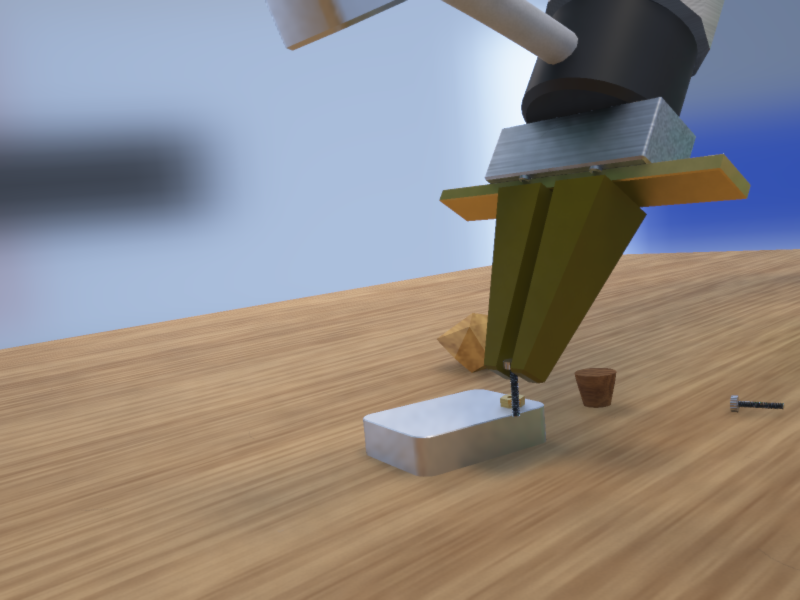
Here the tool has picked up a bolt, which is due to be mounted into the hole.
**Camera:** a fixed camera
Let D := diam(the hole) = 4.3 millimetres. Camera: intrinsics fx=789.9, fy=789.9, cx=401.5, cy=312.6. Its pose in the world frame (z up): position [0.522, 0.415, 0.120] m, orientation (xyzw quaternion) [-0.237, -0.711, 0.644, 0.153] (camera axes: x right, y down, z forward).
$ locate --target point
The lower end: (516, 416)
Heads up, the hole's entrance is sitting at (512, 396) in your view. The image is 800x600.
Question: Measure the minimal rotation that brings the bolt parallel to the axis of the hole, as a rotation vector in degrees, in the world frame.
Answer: [1, 0, 0]
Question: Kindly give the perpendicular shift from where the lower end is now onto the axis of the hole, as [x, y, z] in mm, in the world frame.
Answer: [-25.5, -32.5, 0.0]
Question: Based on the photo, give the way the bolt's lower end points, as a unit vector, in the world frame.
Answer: [0.00, -0.02, -1.00]
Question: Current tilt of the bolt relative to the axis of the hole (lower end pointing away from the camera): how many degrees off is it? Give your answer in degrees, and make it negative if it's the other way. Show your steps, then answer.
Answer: If it were straight, the bolt would be seen about 75° from end-on
It's seen about 74° from end-on
Its tail end leans 75 - 74 = 1° closer to the camera, so its lower end points farther from the camera
Final answer: +1
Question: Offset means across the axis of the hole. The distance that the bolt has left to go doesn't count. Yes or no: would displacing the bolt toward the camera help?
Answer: No
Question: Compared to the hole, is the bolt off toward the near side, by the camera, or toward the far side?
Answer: Toward the near side, 41.3 mm.
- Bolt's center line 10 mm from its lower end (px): (514, 389)
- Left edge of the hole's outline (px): (507, 397)
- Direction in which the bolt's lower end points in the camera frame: [0.08, 0.99, 0.13]
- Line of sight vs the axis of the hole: 76°
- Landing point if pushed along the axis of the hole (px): (516, 423)
